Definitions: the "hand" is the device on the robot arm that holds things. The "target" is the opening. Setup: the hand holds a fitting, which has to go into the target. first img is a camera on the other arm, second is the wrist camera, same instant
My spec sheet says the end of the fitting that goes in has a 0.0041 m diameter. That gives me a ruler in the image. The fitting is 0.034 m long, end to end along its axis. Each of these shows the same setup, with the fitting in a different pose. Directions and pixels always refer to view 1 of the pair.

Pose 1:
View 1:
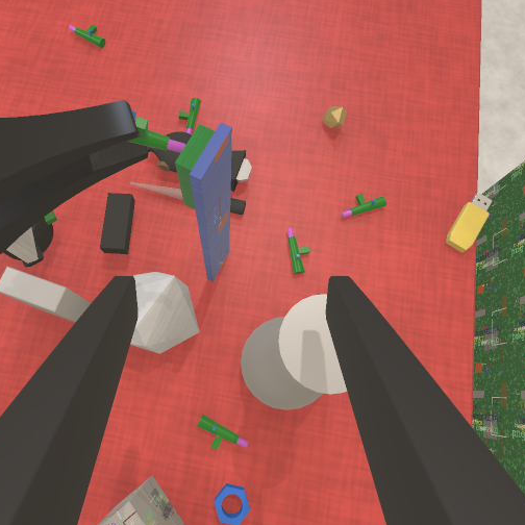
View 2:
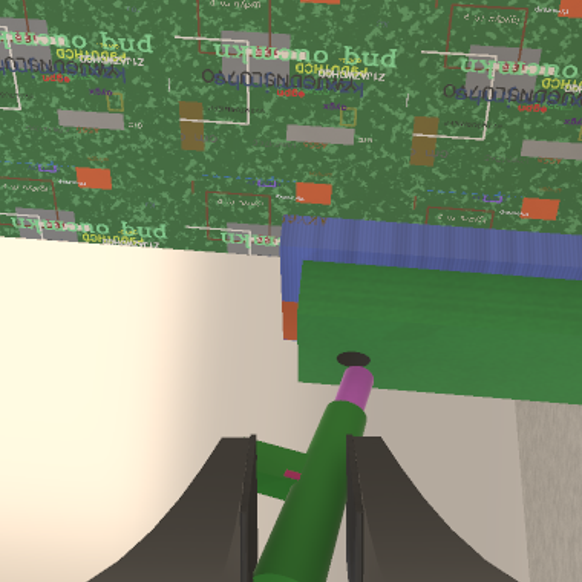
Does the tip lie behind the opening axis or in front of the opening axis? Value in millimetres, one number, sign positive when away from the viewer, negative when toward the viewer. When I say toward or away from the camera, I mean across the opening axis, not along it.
0.7

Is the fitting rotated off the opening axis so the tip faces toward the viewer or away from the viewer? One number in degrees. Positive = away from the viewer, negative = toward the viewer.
17

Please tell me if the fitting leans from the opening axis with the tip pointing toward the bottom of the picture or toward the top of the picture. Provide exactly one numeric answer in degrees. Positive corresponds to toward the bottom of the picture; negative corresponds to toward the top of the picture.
-9
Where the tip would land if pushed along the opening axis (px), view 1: (190, 151)
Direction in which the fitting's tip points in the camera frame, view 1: [0.96, 0.26, 0.14]

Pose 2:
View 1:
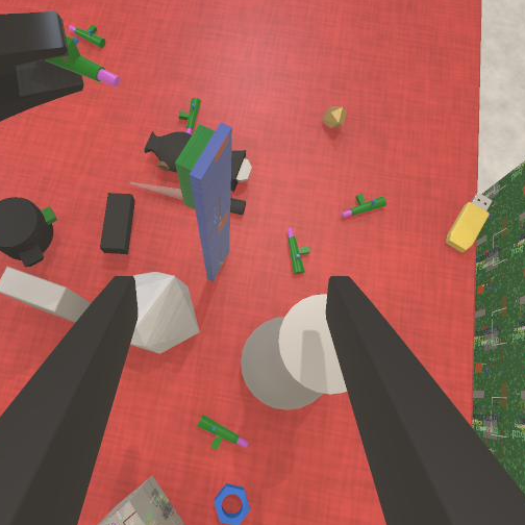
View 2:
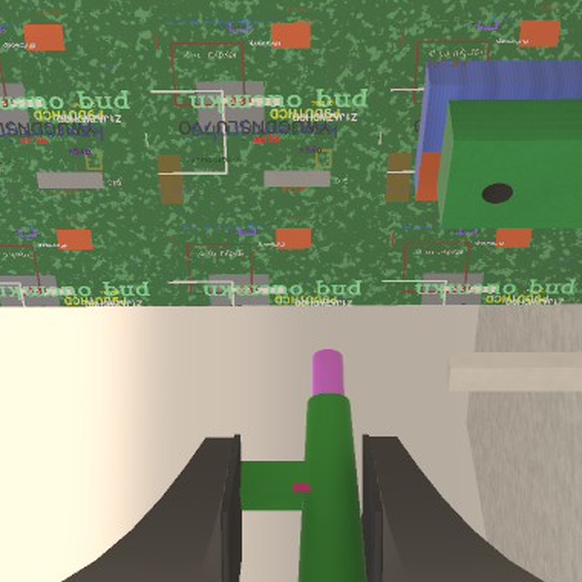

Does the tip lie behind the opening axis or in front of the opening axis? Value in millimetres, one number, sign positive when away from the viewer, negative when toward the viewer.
-22.7

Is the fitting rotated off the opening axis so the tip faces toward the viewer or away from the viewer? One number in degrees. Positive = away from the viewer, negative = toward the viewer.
0

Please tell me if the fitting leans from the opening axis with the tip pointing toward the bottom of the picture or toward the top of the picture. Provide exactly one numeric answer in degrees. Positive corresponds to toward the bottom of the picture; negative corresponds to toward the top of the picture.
0
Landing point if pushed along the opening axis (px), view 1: (185, 113)
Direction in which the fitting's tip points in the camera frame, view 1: [0.89, 0.44, -0.14]

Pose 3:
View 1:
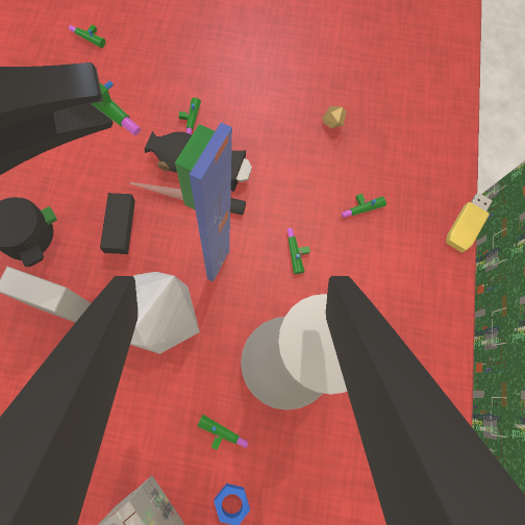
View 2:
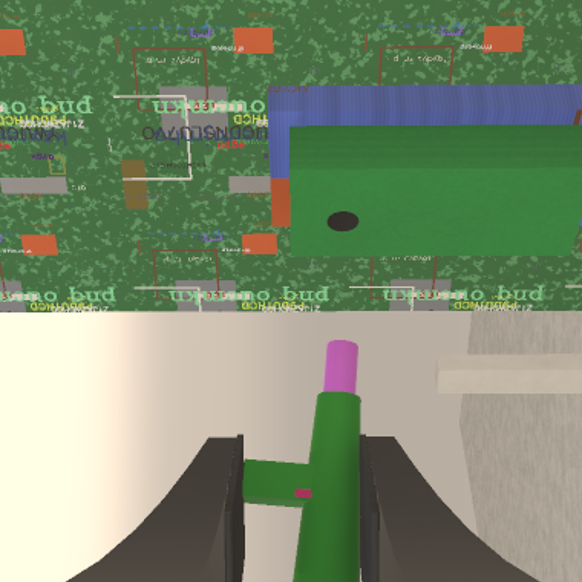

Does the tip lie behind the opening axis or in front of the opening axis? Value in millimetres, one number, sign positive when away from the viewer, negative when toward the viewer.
-2.0

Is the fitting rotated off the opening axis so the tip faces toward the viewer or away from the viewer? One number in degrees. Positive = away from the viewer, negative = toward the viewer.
-1

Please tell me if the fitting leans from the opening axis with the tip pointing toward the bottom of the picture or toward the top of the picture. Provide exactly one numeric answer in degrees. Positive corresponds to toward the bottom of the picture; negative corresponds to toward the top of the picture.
14
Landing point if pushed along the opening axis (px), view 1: (186, 154)
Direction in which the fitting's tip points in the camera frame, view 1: [0.75, 0.65, -0.12]

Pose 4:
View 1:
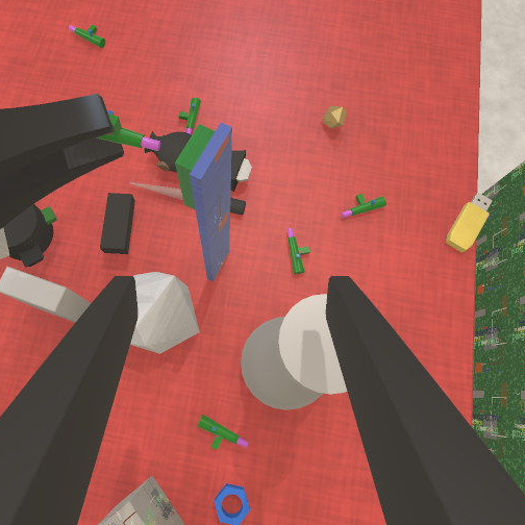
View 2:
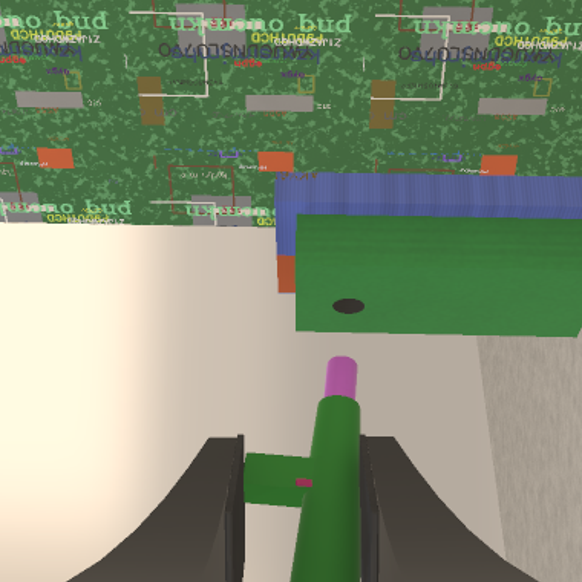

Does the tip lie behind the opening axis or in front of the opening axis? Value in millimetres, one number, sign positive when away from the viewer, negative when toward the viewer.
-3.0

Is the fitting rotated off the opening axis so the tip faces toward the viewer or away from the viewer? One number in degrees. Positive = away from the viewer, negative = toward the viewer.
8

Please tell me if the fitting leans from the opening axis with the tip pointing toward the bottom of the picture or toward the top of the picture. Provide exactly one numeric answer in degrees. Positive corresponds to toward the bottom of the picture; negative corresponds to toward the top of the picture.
-9
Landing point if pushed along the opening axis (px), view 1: (184, 158)
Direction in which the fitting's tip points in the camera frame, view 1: [0.96, 0.27, -0.01]
